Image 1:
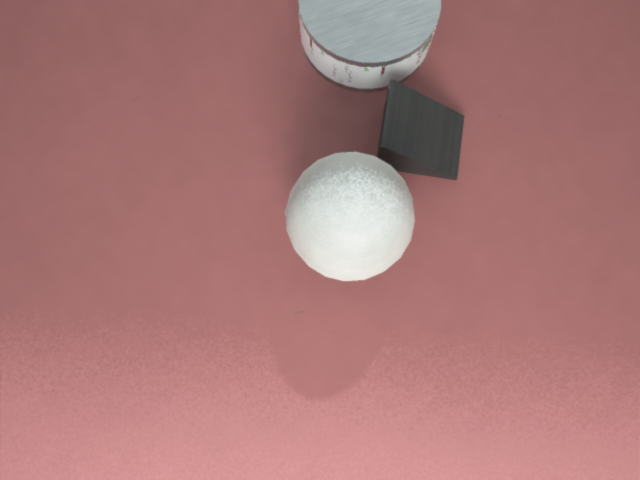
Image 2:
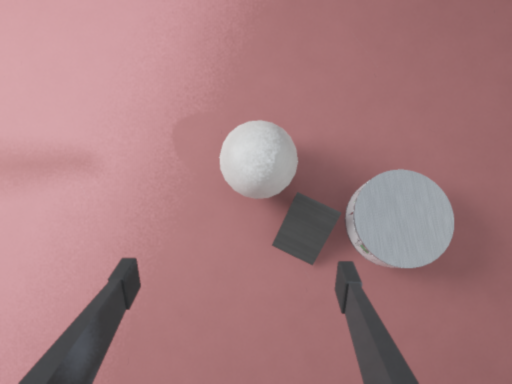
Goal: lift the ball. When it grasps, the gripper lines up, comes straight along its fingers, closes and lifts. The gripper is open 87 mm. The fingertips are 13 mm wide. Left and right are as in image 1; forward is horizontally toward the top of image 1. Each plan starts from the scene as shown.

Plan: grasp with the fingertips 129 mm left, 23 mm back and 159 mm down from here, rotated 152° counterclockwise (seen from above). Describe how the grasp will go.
A finger catches its edge, and pushes it aside.

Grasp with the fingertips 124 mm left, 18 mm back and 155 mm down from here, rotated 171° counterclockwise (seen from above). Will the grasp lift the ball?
No.

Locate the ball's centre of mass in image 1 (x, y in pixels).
(349, 216)

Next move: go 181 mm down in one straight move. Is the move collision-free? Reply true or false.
false

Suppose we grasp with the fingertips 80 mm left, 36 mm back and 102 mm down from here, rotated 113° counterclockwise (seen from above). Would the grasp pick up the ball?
No

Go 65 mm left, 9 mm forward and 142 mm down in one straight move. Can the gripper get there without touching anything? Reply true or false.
false

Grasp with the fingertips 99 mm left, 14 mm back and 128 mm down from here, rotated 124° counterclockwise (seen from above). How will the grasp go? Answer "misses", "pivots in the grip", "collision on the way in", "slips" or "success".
success

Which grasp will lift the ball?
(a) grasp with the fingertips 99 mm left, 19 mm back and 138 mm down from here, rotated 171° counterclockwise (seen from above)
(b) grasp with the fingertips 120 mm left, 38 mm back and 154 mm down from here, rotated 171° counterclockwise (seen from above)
(a)
